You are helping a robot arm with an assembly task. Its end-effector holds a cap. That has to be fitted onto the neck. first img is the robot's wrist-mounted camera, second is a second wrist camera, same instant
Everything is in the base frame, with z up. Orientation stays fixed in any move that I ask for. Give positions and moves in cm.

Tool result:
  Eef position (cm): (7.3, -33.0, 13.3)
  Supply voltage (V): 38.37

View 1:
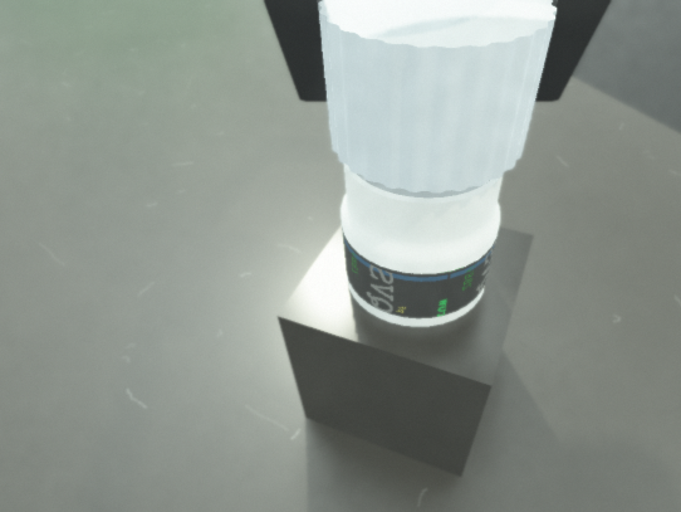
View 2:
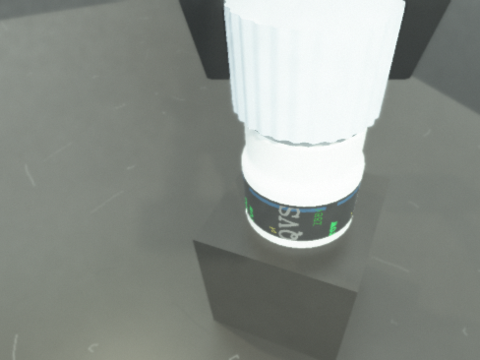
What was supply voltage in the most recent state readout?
38.37 V
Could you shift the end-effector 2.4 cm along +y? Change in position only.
(0.0, 2.4, 0.0)
